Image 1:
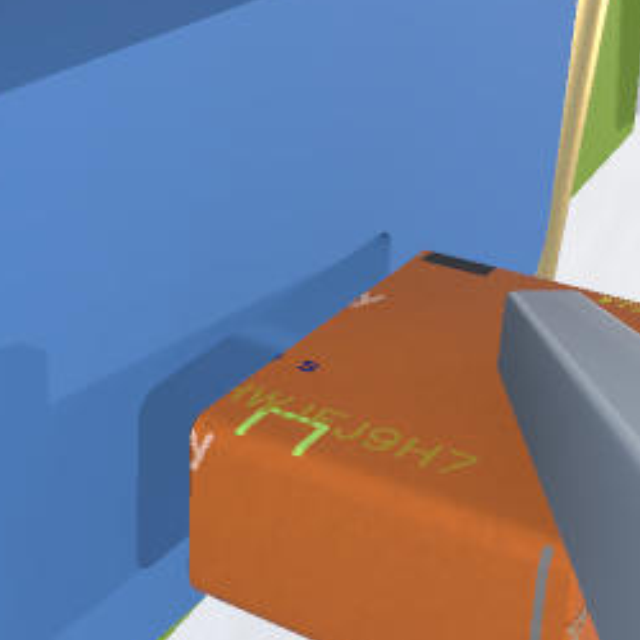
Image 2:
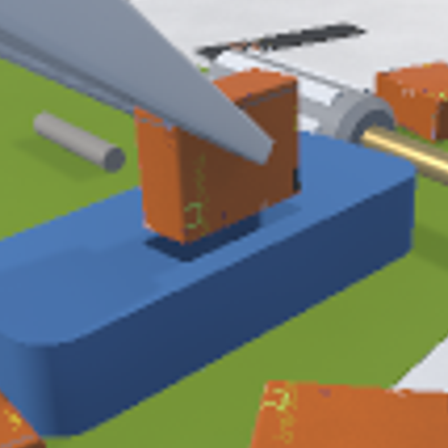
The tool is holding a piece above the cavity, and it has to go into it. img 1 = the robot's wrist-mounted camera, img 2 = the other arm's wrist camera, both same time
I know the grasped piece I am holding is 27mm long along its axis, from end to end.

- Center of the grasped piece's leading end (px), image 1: (319,403)
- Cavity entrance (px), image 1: (276,385)
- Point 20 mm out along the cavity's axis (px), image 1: (517,471)
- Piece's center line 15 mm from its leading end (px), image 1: (503,464)
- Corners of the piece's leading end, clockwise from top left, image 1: (186,419), (429,243), (418,391), (186,597)
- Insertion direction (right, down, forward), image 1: [-0.79, -0.24, 0.56]
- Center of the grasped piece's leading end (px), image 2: (224,209)
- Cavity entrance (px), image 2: (224,225)
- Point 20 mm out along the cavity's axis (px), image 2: (221,139)
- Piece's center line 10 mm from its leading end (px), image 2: (222,166)
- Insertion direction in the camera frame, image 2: [0.05, 0.88, 0.46]
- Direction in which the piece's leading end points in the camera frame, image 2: [0.06, 0.89, 0.45]
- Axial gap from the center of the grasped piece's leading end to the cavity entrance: 3.9 mm
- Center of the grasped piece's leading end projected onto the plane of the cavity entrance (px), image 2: (225,225)
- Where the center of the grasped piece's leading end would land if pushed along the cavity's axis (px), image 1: (276,388)

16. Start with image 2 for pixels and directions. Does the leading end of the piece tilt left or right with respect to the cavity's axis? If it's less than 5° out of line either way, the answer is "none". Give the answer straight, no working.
none

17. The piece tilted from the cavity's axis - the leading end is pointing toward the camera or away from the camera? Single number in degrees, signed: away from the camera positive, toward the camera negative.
-1
